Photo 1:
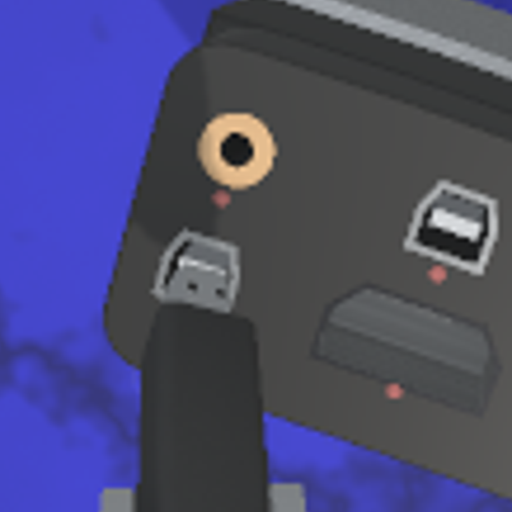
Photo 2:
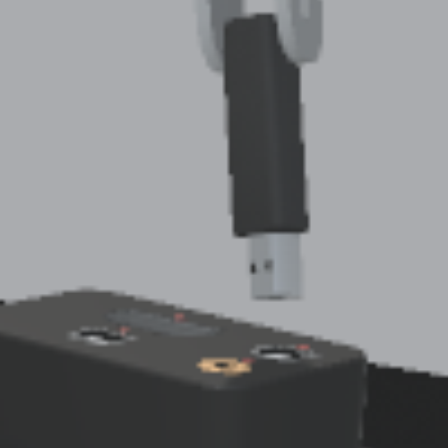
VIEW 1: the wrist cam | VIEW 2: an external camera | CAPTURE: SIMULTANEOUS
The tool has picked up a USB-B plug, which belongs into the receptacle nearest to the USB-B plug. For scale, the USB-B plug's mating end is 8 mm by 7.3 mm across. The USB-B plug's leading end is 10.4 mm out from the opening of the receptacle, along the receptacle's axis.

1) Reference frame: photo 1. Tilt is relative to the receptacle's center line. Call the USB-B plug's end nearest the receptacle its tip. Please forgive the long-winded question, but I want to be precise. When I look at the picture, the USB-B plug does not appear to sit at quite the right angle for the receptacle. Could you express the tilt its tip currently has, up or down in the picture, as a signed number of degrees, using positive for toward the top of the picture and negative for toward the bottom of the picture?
+14°

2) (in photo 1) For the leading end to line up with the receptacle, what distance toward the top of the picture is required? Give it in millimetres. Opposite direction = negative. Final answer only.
0

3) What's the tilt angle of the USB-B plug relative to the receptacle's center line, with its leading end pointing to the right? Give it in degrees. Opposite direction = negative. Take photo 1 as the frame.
-12

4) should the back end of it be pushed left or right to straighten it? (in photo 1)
left
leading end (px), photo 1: (197, 291)
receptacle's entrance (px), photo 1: (199, 272)
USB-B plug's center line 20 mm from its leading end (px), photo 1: (199, 379)
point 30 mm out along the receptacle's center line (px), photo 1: (144, 342)
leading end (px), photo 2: (274, 298)
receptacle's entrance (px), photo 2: (282, 353)
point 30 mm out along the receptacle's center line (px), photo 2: (292, 196)
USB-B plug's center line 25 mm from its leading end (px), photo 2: (267, 166)
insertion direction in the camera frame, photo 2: [-0.06, 0.99, 0.12]
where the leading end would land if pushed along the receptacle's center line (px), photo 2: (271, 352)
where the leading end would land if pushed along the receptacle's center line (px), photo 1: (214, 269)

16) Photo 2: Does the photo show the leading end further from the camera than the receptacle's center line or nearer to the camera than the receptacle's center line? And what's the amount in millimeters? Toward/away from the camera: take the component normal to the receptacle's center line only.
0 mm
